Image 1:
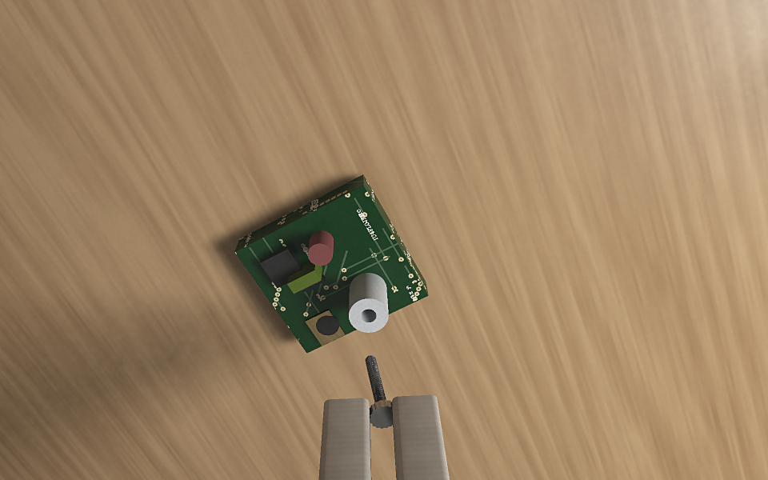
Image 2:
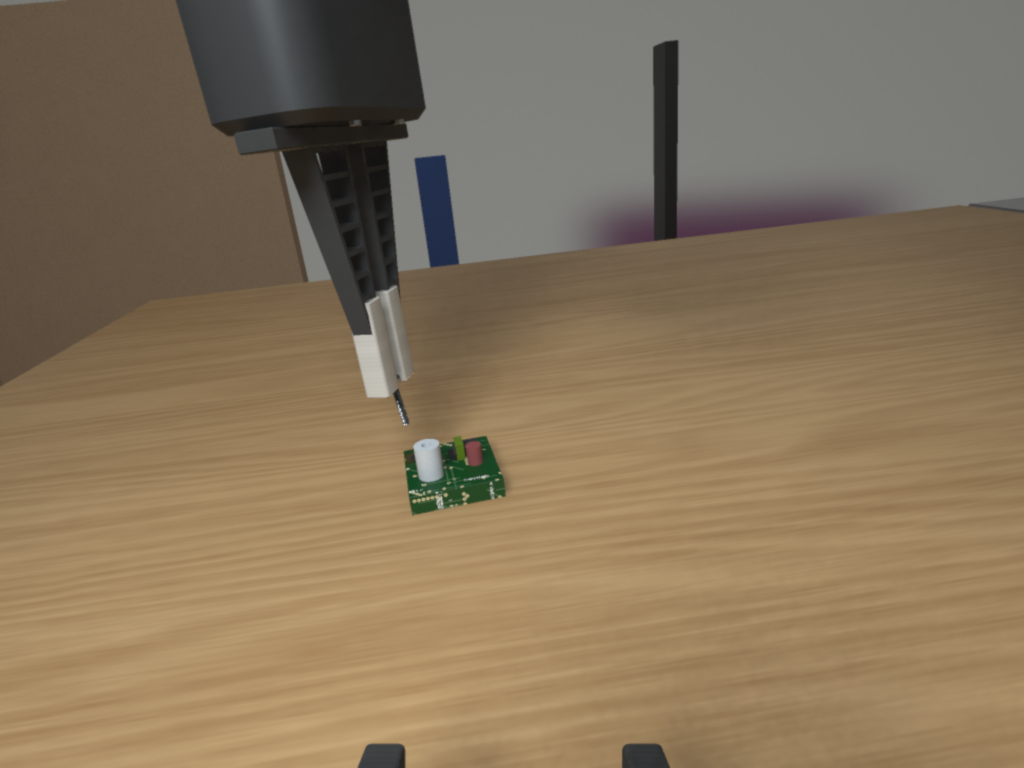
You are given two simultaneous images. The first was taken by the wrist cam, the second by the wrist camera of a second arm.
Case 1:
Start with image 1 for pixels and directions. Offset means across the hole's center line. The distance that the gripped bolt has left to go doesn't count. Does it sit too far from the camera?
Yes.

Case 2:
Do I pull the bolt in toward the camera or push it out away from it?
Pull it in toward the camera, 7 mm.

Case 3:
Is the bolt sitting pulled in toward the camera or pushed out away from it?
Pushed out away from the camera, 7 mm.

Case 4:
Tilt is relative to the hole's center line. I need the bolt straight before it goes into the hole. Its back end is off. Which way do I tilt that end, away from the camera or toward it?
Toward the camera.

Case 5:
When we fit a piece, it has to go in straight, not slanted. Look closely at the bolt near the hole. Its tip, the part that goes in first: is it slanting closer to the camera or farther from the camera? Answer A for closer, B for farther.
A

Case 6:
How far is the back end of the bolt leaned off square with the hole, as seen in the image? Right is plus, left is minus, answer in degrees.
7.8°
